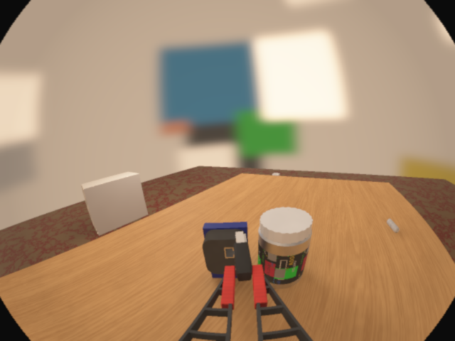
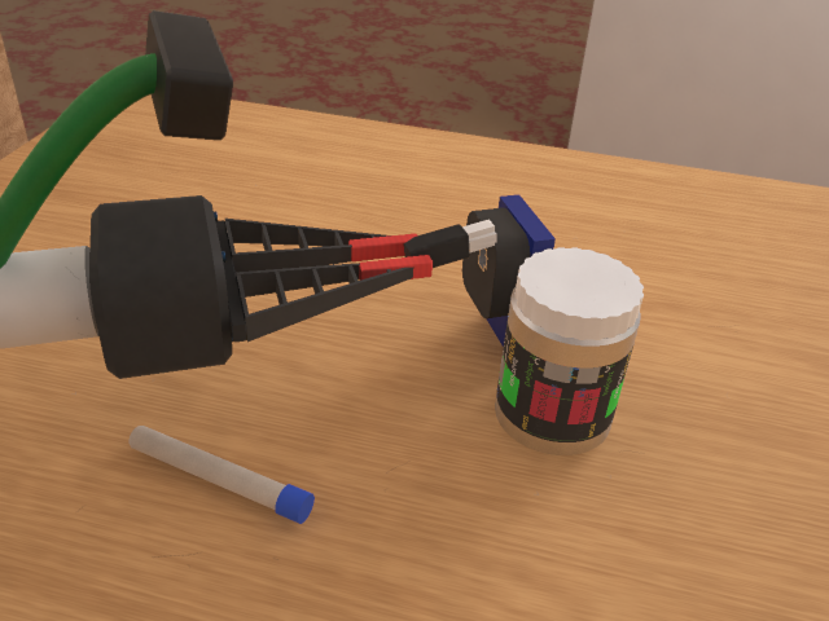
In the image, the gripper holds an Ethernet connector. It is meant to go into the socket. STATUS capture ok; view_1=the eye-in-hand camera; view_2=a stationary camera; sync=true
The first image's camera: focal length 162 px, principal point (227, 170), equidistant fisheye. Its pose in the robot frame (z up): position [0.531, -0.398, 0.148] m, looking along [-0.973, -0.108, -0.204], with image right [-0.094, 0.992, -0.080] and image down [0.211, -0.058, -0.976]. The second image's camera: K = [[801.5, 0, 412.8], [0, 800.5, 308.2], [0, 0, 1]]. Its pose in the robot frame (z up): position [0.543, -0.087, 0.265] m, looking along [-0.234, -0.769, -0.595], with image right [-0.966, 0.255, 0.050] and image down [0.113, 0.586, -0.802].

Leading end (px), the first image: (239, 236)
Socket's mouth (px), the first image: (229, 252)
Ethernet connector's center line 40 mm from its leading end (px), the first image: (244, 271)
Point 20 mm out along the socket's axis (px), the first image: (228, 267)
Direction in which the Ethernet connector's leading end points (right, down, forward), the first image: [-0.03, -0.34, 0.94]
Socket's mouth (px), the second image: (482, 256)
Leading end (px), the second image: (492, 232)
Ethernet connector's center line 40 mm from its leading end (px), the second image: (417, 254)
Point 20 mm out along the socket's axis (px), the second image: (446, 261)
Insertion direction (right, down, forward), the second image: [0.96, -0.13, 0.26]
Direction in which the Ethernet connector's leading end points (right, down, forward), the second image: [0.93, -0.29, 0.23]
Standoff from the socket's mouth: 1 mm
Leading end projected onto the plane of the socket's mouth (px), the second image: (494, 232)
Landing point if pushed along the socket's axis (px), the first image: (239, 235)
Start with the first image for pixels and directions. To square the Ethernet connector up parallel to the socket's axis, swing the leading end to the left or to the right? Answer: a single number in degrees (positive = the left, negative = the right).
-5
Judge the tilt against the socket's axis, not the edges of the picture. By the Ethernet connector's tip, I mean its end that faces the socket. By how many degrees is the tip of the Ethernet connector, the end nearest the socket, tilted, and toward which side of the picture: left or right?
5° to the left
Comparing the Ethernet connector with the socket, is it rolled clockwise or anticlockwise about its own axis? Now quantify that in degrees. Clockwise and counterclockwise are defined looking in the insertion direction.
Clockwise, 1 degree
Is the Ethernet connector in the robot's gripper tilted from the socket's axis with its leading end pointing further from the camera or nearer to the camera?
Nearer
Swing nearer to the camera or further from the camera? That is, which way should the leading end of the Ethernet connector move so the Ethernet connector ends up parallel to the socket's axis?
Further
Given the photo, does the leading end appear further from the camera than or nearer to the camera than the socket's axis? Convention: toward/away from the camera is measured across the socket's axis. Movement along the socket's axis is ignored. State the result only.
Nearer
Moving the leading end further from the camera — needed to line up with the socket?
Yes
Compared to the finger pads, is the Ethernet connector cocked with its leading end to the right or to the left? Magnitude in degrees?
Left, 5 degrees
